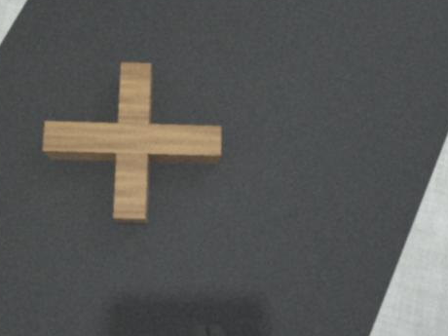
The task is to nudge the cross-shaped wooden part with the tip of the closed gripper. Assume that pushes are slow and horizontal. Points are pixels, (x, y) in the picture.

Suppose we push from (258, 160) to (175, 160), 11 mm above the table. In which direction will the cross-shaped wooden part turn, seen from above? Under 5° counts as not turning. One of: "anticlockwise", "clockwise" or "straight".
clockwise
